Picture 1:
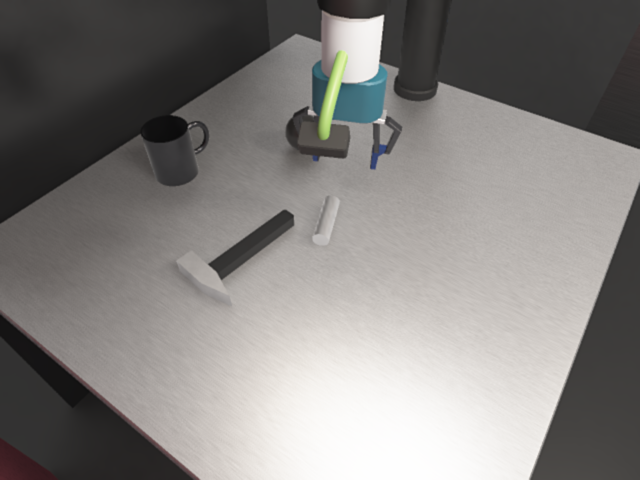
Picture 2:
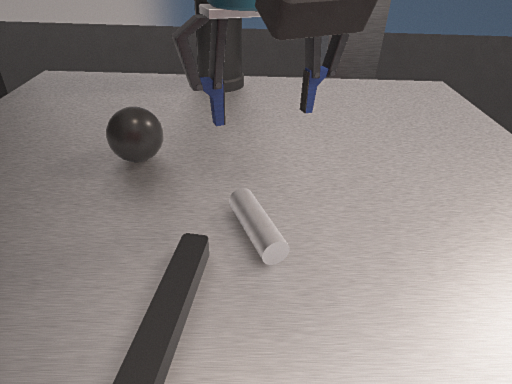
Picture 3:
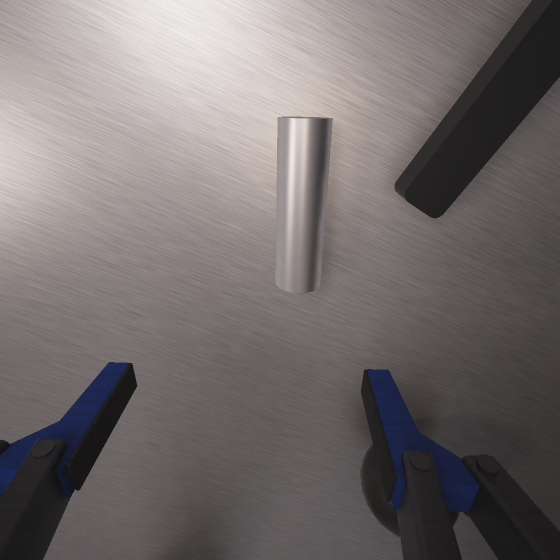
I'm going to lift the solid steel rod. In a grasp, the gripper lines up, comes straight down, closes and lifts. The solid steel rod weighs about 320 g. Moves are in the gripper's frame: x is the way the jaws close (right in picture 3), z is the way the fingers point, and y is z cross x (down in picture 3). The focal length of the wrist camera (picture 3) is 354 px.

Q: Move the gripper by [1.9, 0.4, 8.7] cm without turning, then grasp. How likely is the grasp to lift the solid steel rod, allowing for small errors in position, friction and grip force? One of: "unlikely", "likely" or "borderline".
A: borderline
